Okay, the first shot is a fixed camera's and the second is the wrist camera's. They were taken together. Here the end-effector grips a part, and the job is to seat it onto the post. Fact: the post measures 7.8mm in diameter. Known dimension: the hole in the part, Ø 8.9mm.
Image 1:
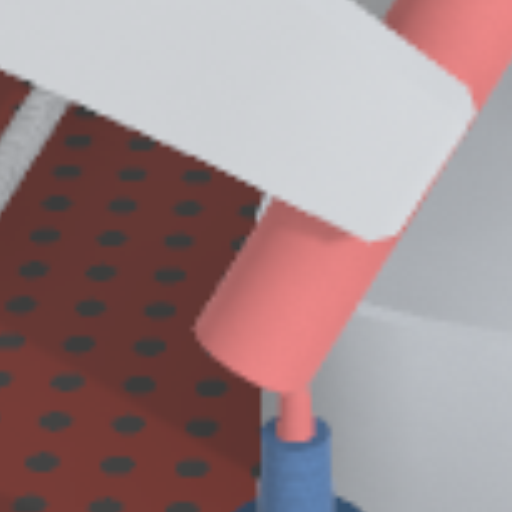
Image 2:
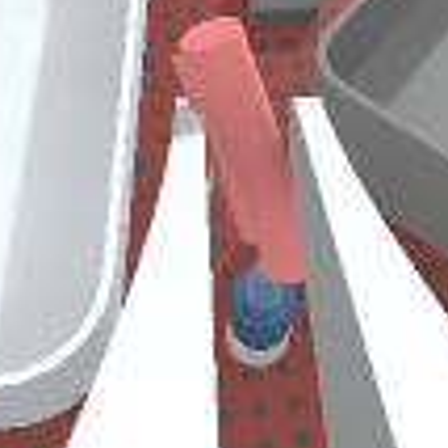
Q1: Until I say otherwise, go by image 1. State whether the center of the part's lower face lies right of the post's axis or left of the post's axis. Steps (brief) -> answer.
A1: Lower end at (248, 360), post at (294, 365)
Gap along the axis ≈ 3.4 mm
Pushed straight on, it lands at (249, 389)
Its miss has a component of 45.9 px left
Scale that way ≈ 10.07 px/mm
Offset = 45.9 / 10.07 = 4.6 mm
Answer: Left
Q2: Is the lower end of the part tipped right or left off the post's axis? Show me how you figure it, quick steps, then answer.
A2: Lower end at (248, 360)
30 mm back along its center line: (405, 107)
If it were straight, that would be at (242, 90)
The difference has a component of 163.9 px right
At about 10.5 px/mm, that's 163.9 / 10.5 = 15.6 mm
Its top leans asin(15.6 / 30) = 31° that way, so its lower end points left
Answer: Left
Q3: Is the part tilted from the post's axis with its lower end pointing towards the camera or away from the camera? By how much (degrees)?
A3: Towards, 12 degrees
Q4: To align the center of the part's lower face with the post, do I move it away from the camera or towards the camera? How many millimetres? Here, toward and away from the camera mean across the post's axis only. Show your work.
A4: Image 1: lower end at (248, 360), post at (294, 365)
Image 2: lower end at (295, 264), post at (269, 258)
Let g be the gap along the axis, d the offset away from image 1's camera, and s the offset to the right in image 1
s ≈ -4.6 mm
In image 1 it looks 0.6 mm out along the axis: 0.85 g + 0.53 d = 0.6
In image 2 it looks 5.9 mm across the axis (right is positive): -0.87 d - 0.48 s = 5.9
Solving: g = 3.4 mm, d = -4.2 mm
Answer: Away, 4.2 mm
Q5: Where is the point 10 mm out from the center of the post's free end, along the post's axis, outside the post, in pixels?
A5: (293, 280)
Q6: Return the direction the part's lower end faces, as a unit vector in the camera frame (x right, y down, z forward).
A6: [-0.53, 0.83, 0.19]
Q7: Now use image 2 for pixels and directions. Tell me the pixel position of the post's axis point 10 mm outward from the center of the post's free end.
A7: (272, 237)
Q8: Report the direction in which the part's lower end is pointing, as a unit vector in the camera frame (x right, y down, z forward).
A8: [0.32, 0.86, 0.40]
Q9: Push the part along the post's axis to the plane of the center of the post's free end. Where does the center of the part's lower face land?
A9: (294, 271)
